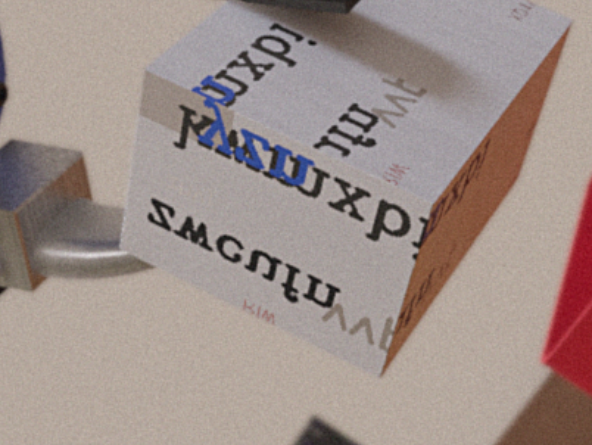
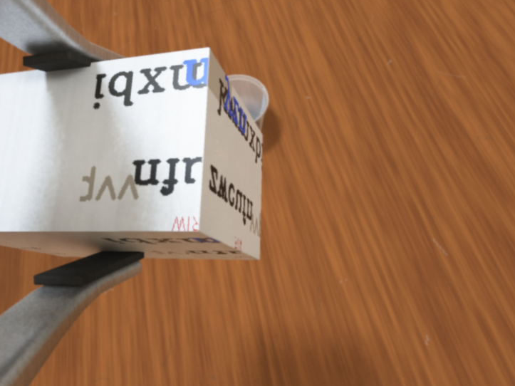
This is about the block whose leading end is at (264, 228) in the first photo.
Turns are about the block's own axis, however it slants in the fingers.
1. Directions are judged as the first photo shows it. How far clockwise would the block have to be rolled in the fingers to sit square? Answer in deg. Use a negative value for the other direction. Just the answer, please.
-18
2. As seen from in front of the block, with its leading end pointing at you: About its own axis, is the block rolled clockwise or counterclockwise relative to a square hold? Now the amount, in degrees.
clockwise, 18 degrees
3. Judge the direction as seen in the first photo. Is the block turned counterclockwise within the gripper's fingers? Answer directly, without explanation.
no
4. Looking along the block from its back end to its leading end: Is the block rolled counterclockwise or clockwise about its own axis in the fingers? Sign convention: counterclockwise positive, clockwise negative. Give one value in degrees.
18
